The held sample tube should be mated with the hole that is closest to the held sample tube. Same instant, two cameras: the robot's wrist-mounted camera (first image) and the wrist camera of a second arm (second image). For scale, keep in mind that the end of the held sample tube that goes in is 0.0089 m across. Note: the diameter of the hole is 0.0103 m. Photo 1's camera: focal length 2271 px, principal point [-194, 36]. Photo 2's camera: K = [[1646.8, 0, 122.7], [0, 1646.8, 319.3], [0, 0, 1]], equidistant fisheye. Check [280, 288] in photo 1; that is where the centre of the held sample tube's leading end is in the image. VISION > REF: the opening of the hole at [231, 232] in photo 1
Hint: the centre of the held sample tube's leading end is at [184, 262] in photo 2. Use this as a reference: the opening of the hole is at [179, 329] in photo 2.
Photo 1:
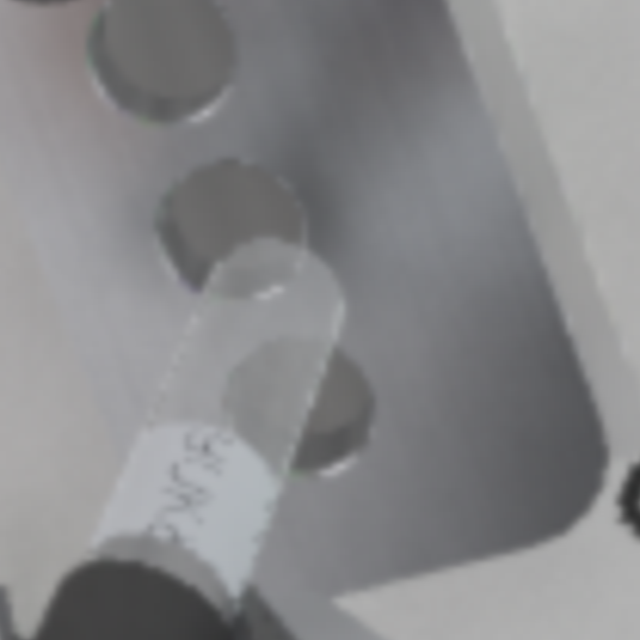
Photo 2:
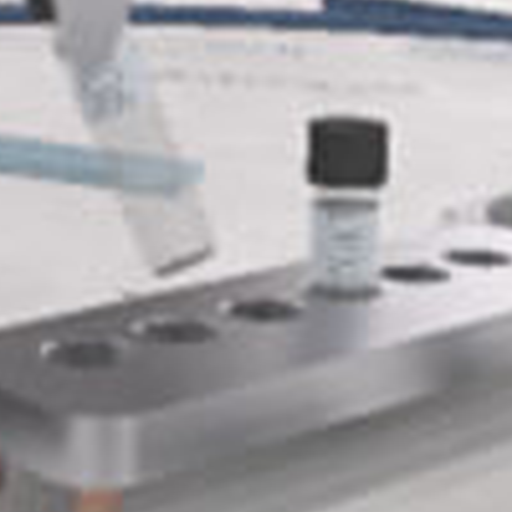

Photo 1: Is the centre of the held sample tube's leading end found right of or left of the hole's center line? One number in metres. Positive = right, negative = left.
0.0041
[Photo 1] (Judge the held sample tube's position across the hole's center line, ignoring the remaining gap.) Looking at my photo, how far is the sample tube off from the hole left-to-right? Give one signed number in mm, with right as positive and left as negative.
+4.1 mm
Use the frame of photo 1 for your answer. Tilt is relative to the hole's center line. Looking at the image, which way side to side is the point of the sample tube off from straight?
Right
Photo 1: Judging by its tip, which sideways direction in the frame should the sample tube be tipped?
Left
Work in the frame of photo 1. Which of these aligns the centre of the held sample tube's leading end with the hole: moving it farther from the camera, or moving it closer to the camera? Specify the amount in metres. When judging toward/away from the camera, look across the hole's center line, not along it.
Closer, 0.0001 m
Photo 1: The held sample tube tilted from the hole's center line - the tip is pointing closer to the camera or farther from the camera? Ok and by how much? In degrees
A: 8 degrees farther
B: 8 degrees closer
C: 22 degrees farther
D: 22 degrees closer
D
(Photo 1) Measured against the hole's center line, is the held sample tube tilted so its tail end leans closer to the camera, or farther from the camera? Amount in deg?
Farther, 22 degrees
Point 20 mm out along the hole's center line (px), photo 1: [205, 321]
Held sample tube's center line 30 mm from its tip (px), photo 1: [152, 604]
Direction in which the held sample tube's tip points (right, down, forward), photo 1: [0.40, -0.52, 0.75]
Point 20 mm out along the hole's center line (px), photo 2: [182, 167]
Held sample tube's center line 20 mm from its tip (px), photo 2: [118, 104]
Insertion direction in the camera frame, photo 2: [0.00, 0.95, 0.30]
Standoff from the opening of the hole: 0.0095 m
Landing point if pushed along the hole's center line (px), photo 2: [183, 340]
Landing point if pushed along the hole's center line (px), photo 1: [288, 247]
